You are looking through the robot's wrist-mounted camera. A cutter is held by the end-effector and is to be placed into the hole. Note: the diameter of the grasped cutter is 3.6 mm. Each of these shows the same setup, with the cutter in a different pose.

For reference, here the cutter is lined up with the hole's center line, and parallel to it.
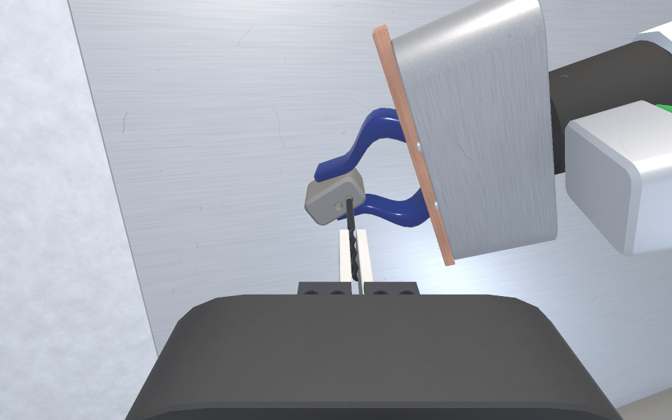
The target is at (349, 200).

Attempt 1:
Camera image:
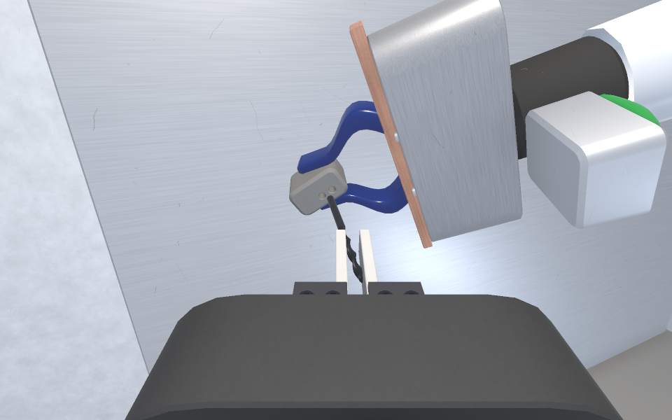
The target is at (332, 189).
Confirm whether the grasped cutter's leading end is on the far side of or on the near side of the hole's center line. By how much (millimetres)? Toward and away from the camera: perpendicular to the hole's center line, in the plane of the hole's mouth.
Near side, 1.8 mm

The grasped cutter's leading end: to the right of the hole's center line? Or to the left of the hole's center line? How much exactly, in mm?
Left, 1.7 mm

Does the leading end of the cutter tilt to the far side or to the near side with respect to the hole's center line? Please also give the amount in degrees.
Near side, 3°

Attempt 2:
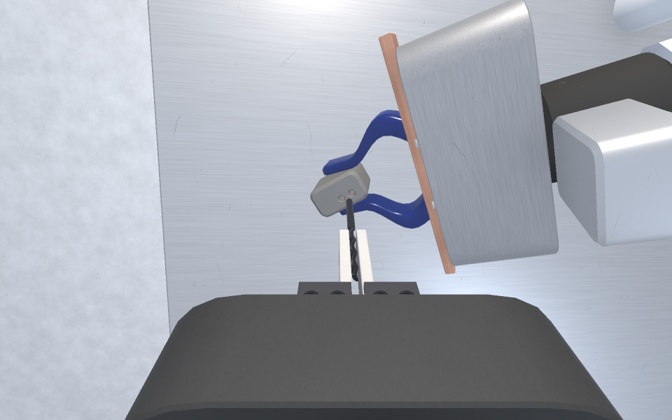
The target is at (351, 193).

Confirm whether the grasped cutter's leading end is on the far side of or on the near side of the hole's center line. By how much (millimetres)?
0.0 mm

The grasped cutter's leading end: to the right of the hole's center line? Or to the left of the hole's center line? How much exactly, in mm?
0.0 mm

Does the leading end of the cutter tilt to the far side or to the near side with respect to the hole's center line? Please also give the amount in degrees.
Near side, 4°
